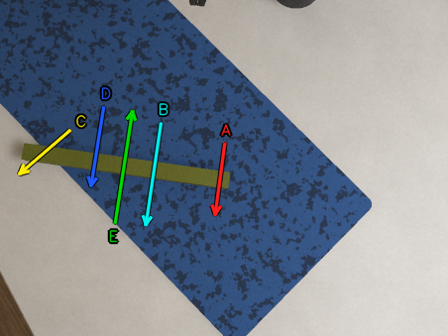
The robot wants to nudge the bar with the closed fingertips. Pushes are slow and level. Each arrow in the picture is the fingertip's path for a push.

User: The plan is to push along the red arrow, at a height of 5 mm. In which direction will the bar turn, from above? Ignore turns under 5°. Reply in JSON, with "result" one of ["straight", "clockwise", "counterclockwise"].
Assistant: {"result": "clockwise"}
